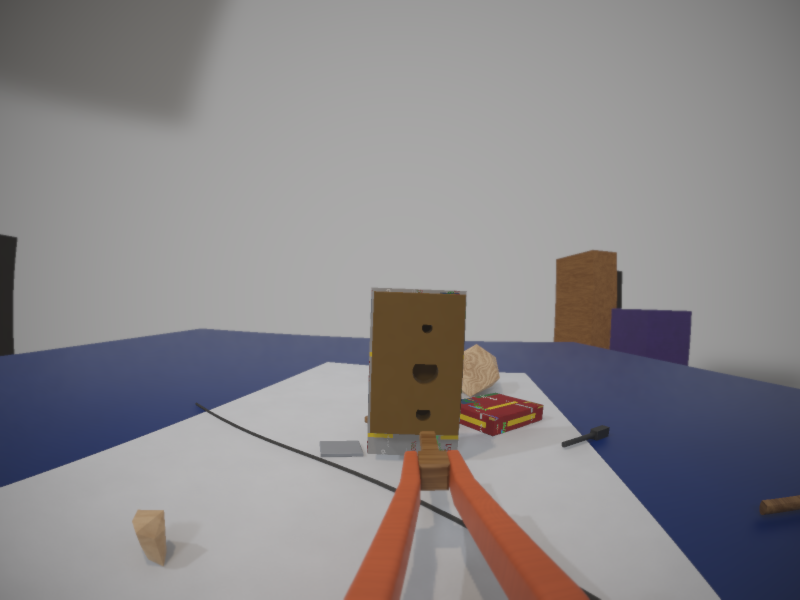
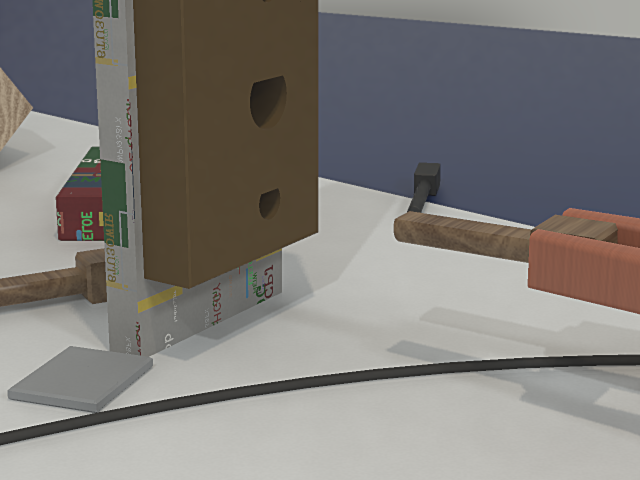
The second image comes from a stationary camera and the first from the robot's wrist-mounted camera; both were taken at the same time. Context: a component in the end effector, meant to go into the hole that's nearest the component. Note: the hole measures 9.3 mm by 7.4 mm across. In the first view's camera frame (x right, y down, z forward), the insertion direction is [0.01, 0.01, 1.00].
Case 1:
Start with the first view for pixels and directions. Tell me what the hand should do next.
Roll the component 2° clockwise, as seen from its back end. Then guide it straight in.
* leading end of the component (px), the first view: [427, 435]
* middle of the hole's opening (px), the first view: [423, 414]
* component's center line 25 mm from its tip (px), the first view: [430, 453]
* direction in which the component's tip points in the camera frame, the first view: [0.02, 0.04, 1.00]
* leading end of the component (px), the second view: [402, 224]
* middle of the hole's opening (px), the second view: [269, 201]
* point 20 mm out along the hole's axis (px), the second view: [336, 213]
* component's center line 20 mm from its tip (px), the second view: [477, 236]
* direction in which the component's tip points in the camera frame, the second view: [-0.83, -0.14, 0.54]
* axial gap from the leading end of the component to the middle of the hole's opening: 38.9 mm
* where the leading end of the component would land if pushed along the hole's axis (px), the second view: [269, 200]
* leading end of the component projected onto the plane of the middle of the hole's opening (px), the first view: [423, 413]
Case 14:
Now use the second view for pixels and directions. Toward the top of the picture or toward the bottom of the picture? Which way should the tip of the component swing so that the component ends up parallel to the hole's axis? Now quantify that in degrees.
1° up
